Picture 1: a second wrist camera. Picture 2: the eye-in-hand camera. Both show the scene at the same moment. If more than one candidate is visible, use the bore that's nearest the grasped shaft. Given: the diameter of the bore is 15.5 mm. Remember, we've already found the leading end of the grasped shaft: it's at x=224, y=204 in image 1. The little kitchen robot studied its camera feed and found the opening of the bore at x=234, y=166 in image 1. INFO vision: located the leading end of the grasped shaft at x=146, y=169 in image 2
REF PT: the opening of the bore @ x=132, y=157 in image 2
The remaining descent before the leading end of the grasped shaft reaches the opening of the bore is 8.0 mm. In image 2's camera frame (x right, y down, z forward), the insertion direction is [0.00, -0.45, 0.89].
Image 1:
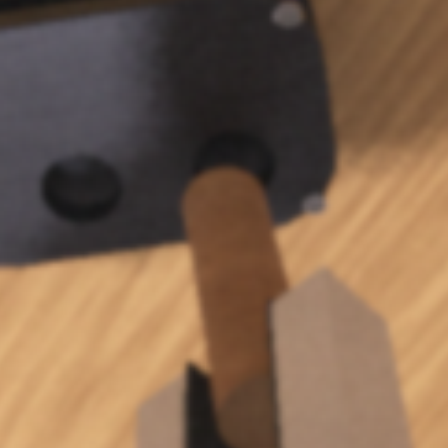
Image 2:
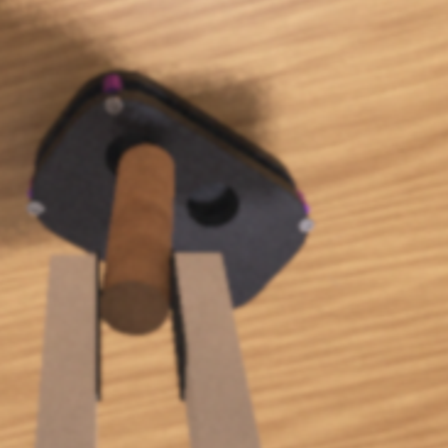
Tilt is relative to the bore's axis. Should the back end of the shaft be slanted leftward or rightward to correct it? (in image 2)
It should be slanted rightward.

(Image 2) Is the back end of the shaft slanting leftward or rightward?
It slants leftward.
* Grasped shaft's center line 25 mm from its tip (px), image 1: x=240, y=280
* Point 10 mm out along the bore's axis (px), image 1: x=237, y=196
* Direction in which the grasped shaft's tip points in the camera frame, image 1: [-0.10, -0.44, 0.89]
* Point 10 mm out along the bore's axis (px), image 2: x=133, y=174
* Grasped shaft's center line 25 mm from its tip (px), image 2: x=142, y=219
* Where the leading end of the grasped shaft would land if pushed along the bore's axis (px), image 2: x=145, y=155
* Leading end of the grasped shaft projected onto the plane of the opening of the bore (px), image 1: x=222, y=180
